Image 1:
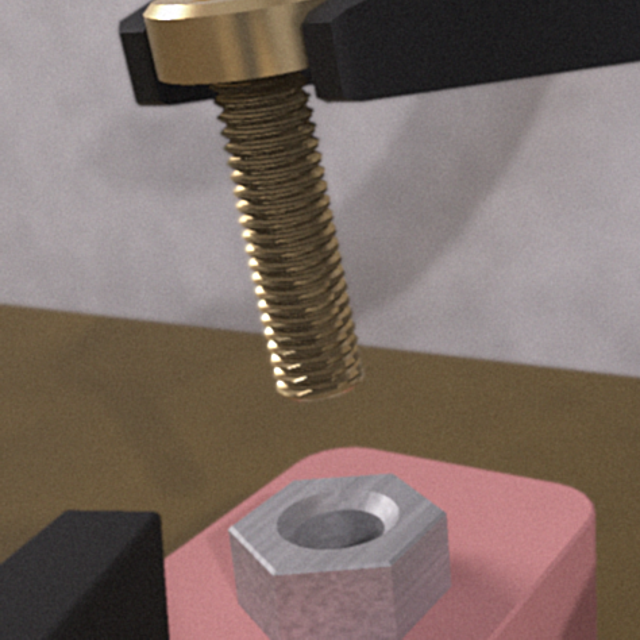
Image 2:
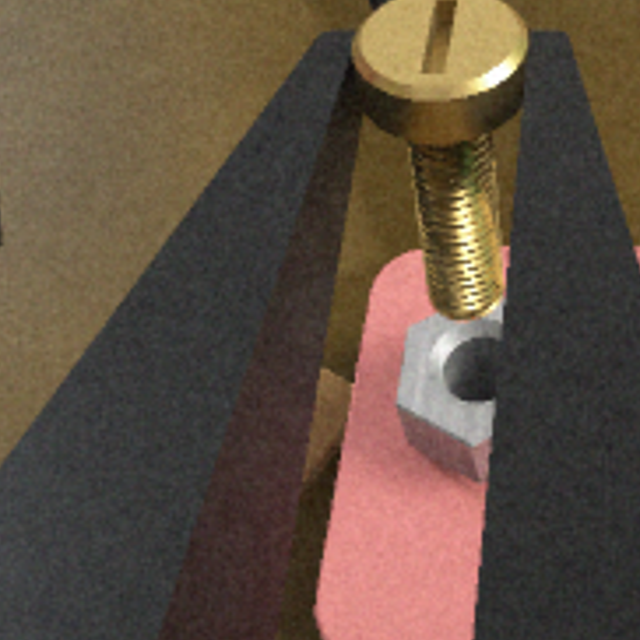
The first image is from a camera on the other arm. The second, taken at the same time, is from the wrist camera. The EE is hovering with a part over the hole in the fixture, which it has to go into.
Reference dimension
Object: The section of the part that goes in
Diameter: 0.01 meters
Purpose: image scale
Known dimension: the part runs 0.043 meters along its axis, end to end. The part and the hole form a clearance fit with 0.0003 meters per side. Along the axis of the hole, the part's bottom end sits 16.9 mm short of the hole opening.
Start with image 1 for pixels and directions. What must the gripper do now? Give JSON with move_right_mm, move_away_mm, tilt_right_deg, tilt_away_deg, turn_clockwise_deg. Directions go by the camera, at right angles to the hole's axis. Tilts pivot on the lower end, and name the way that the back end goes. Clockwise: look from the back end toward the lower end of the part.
{"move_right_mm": 0.4, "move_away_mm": -0.7, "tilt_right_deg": 5, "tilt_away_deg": 1, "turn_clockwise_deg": 0}
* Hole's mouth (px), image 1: [338, 518]
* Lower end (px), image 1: [321, 382]
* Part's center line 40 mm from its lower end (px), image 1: [246, 21]
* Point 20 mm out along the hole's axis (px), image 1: [322, 358]
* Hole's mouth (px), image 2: [478, 362]
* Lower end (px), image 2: [466, 292]
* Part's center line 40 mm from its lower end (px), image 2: [442, 56]
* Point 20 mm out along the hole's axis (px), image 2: [457, 275]
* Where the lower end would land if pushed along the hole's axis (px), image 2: [483, 364]
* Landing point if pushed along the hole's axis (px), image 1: [334, 515]

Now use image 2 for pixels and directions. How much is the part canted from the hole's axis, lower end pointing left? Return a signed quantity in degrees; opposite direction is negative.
4.9

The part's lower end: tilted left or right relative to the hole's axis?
Left
